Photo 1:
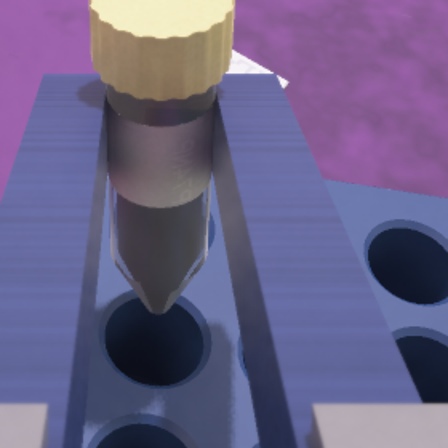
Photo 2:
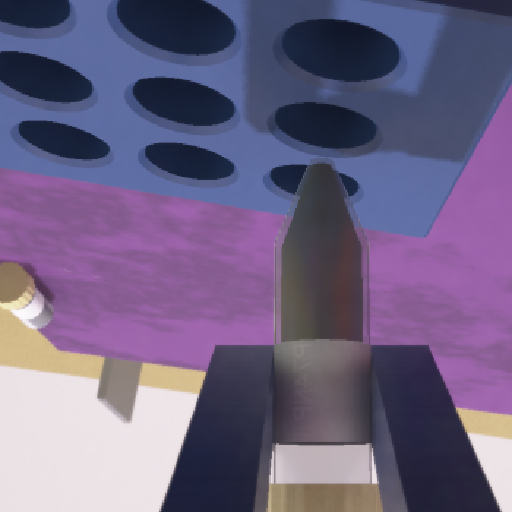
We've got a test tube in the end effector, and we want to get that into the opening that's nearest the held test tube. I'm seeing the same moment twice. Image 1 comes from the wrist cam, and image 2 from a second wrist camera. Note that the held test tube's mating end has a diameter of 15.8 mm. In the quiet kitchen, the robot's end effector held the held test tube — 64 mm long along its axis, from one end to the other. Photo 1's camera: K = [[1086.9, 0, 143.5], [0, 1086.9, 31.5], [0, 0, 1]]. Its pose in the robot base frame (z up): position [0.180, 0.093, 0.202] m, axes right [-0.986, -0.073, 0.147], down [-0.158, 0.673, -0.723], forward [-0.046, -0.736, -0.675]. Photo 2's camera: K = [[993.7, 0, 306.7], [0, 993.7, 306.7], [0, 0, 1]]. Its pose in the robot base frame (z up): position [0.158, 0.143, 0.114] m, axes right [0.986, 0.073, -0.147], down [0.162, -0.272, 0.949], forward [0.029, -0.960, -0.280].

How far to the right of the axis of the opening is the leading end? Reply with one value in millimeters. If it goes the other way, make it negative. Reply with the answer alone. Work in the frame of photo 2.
0

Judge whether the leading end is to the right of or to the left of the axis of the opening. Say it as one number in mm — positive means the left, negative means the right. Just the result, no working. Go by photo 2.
0

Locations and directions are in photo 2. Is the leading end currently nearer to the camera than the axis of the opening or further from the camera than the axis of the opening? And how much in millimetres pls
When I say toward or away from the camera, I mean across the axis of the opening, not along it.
further, 4 mm

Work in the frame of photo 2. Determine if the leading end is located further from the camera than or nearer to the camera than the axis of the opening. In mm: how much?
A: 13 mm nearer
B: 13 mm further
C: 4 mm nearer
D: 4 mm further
D

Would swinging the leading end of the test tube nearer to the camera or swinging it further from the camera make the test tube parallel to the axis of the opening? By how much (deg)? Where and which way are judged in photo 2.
further, 6°

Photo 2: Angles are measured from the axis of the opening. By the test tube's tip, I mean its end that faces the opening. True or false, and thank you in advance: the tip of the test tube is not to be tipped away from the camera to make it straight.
False

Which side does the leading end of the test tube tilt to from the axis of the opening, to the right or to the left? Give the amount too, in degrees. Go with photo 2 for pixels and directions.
left, 9°
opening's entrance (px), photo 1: (155,336)
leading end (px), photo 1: (158,305)
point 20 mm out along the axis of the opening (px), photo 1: (174,268)
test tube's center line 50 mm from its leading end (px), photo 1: (160,75)
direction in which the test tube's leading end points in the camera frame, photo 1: [0.00, 0.80, 0.59]
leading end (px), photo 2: (321,161)
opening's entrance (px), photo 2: (324,131)
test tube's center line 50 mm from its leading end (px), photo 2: (322,460)
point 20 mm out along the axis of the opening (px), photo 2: (307,243)
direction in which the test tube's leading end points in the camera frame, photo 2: [0.00, -0.99, 0.17]
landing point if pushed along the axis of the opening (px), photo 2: (324,141)
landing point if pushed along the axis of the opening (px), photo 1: (154,317)
